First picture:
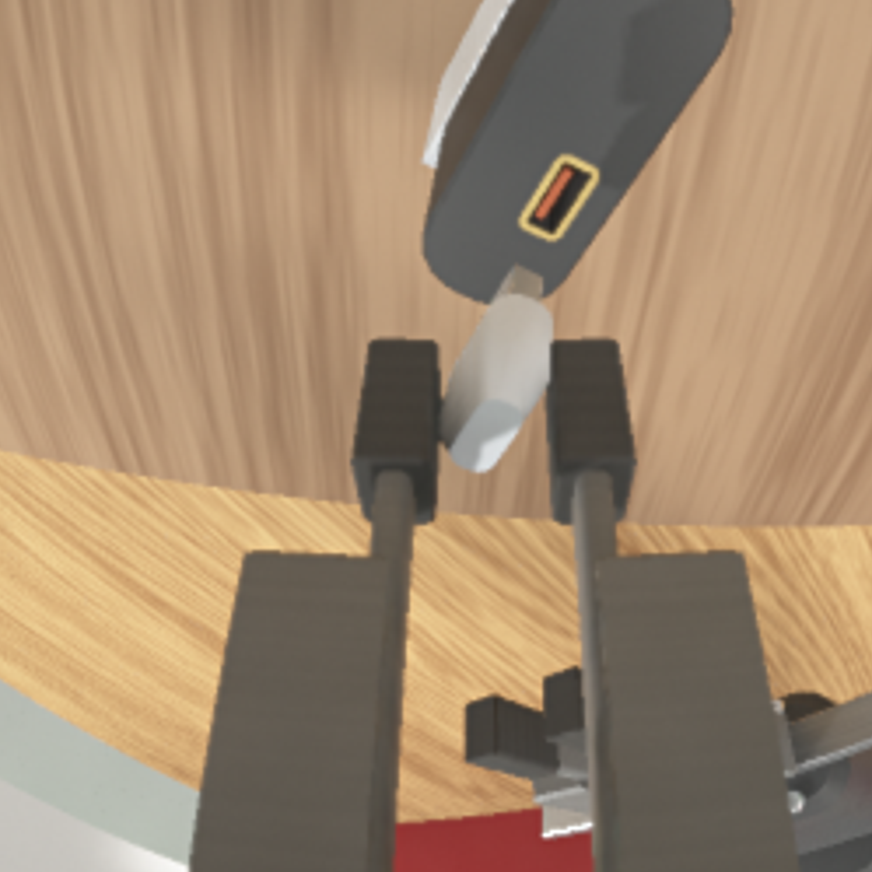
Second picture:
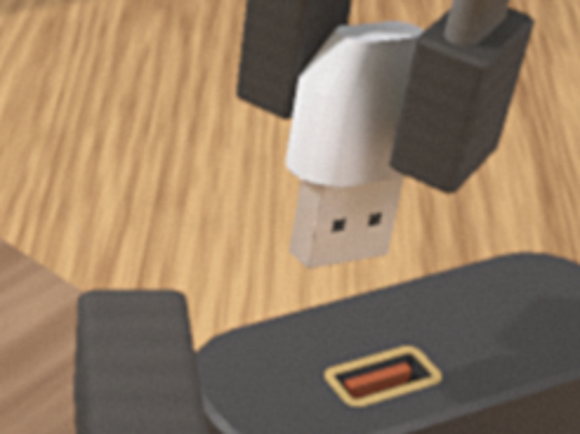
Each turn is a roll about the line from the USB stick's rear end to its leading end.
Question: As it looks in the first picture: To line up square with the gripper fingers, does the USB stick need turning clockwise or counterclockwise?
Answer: counterclockwise

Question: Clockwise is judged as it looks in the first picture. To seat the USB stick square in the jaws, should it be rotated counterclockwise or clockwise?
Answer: counterclockwise
